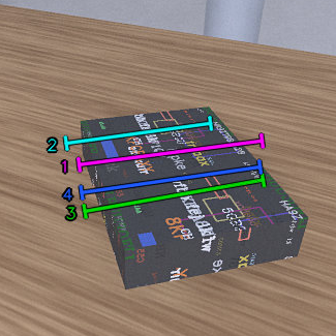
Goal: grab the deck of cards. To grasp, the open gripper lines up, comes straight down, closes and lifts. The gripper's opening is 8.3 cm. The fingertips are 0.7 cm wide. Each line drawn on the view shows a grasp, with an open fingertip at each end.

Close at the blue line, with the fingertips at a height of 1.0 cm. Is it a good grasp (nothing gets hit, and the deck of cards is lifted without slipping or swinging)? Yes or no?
Yes
